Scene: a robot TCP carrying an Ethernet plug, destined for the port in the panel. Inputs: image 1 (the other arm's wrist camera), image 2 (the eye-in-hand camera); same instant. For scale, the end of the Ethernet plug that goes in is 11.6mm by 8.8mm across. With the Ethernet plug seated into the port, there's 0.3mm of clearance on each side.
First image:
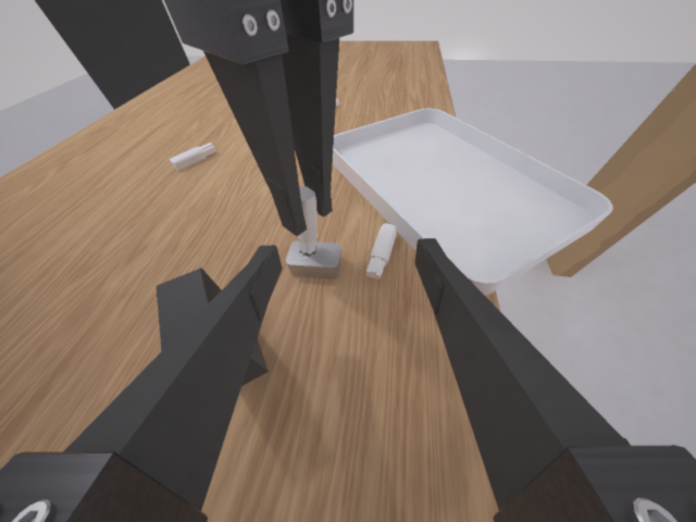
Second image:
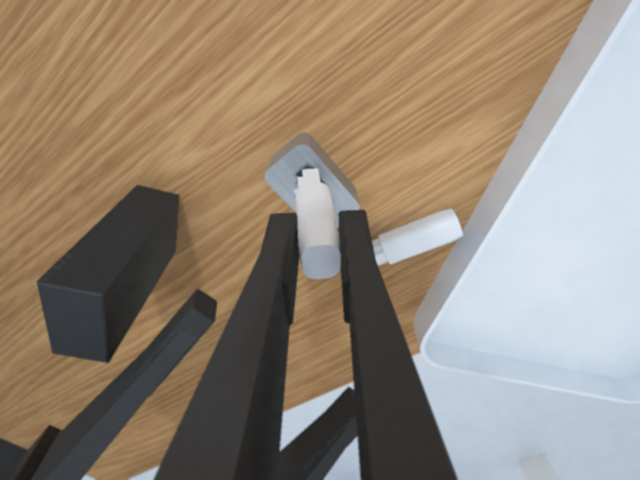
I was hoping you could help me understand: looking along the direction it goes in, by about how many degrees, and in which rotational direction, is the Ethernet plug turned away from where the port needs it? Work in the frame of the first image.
37° clockwise
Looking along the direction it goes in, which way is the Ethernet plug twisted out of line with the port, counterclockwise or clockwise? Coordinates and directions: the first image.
It's twisted 37° clockwise out of line.
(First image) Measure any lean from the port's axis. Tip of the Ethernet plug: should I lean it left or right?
Right.
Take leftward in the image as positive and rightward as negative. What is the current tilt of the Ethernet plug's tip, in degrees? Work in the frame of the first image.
6°
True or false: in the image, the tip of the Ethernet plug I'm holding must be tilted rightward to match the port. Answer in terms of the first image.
True
